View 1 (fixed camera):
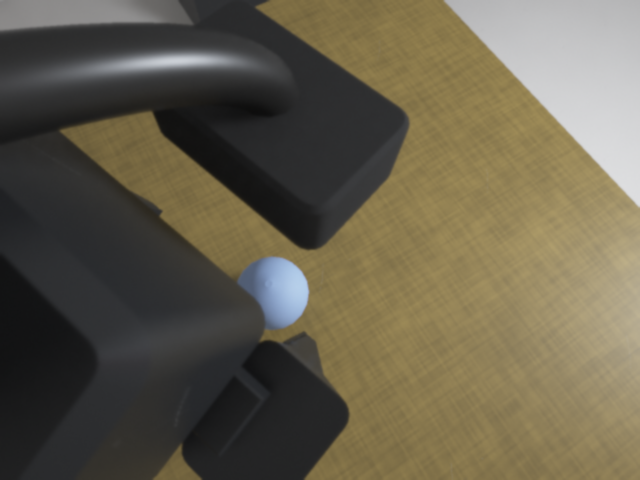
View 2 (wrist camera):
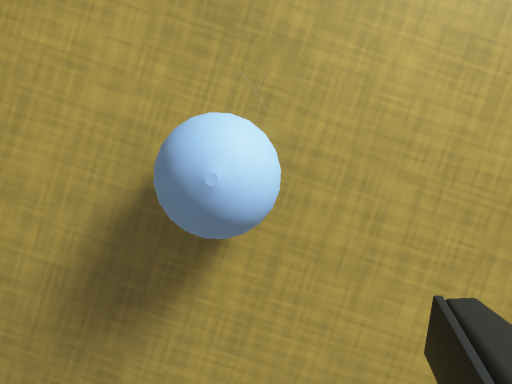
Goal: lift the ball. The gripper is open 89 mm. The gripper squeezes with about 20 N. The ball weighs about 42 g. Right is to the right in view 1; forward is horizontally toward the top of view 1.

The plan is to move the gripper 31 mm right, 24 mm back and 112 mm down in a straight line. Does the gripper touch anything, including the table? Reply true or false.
true
